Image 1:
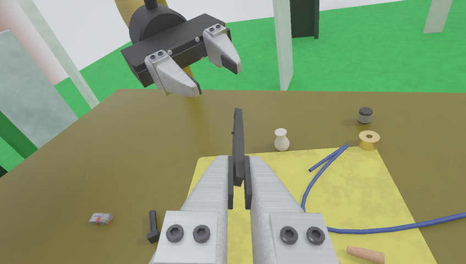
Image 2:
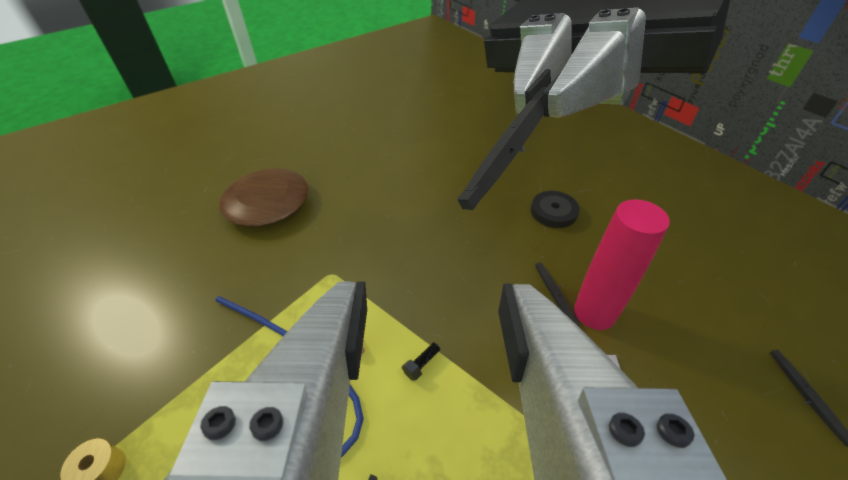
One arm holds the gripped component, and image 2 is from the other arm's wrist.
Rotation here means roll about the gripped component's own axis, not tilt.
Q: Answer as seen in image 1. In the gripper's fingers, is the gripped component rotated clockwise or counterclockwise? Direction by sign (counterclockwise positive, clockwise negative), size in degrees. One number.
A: -13
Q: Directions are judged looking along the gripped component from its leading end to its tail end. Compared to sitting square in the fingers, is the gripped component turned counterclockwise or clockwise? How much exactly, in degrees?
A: 13 degrees counterclockwise
